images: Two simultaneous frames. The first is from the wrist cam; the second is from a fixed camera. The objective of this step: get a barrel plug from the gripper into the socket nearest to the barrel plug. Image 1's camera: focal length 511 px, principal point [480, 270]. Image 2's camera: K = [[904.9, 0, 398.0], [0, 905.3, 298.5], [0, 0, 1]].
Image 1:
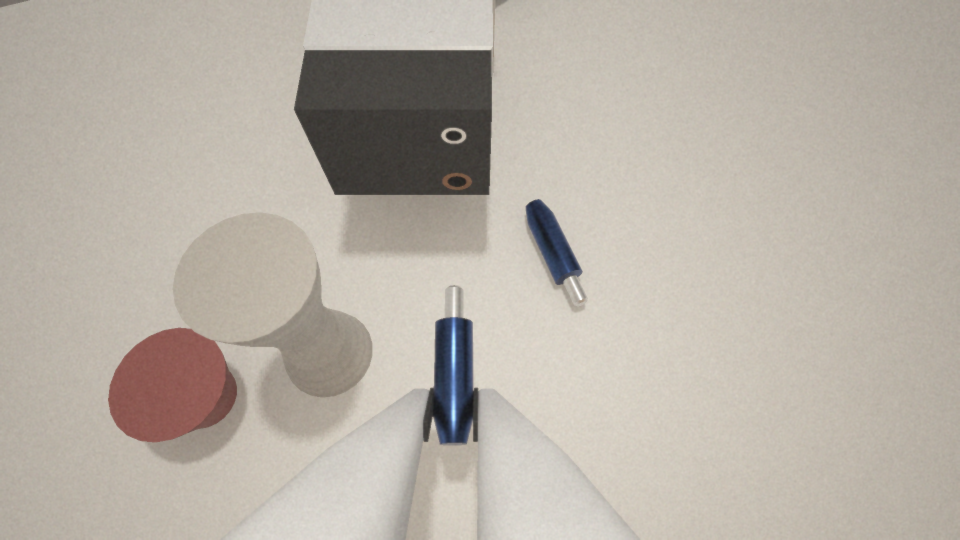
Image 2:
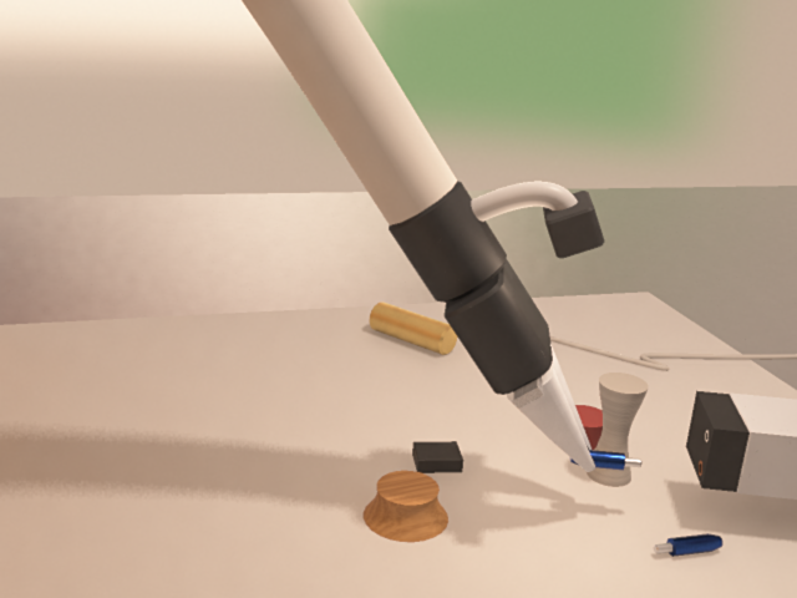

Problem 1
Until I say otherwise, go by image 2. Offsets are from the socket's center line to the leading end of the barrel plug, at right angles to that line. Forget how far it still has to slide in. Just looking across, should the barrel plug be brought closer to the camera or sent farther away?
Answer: closer
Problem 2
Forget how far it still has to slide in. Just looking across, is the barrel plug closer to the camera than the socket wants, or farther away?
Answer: farther away
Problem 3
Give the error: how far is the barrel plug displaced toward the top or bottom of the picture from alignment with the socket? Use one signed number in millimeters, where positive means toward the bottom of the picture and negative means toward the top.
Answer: +0.8 mm
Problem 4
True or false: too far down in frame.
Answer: True
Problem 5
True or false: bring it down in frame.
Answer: False
